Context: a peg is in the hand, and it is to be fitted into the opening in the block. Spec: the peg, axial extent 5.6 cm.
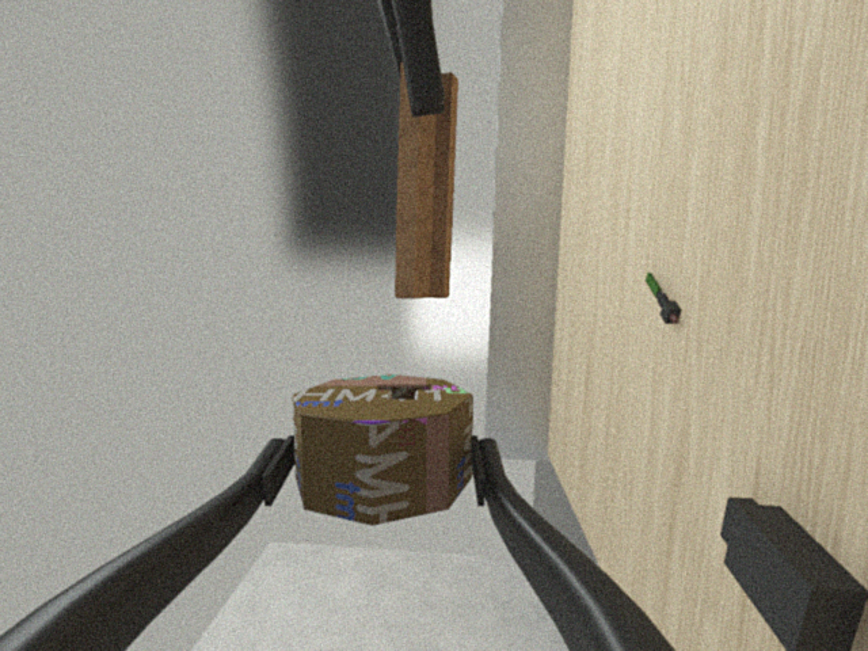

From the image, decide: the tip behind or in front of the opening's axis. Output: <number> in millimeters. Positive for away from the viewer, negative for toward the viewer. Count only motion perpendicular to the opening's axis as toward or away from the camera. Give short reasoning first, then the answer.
Tip at [416, 298], opening at [403, 391]
Gap along the axis ≈ 25.2 mm
Pushed straight in, it lands at [416, 393]
Its miss has a component of 1.7 px toward the viewer
Scale that way ≈ 0.96 px/mm
Offset = 1.7 / 0.96 = 1.8 mm
Answer: -1.8
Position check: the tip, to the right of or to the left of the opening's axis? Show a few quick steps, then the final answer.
Tip at [416, 298], opening at [403, 391]
Gap along the axis ≈ 25.2 mm
Pushed straight in, it lands at [416, 393]
Its miss has a component of 13.1 px to the right
Scale that way ≈ 3.74 px/mm
Offset = 13.1 / 3.74 = 3.5 mm
Answer: Right
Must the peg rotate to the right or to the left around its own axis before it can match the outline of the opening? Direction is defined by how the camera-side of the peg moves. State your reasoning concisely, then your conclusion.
Across its tip, its midline runs from [395, 297] to [437, 299]
Matched to the opening, that would run from [392, 297] to [439, 299]
So it's rolled about 25° to the left
Answer: Right
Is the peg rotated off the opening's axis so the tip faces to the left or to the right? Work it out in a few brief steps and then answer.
Tip at [416, 298]
30 mm back along its center line: [420, 179]
If it were straight, that would be at [415, 179]
The difference has a component of 4.4 px to the right
At about 3.96 px/mm, that's 4.4 / 3.96 = 1.1 mm
Its back end leans asin(1.1 / 30) = 2° that way, so its tip points to the left
Answer: Left
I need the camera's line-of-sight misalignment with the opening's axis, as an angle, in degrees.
75°
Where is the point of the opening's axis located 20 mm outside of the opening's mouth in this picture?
[402, 317]
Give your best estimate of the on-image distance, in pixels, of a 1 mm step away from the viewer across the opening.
1.0
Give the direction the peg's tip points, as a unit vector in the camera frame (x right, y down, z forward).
[-0.04, 0.99, 0.10]
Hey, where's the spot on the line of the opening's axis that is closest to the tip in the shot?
[402, 297]
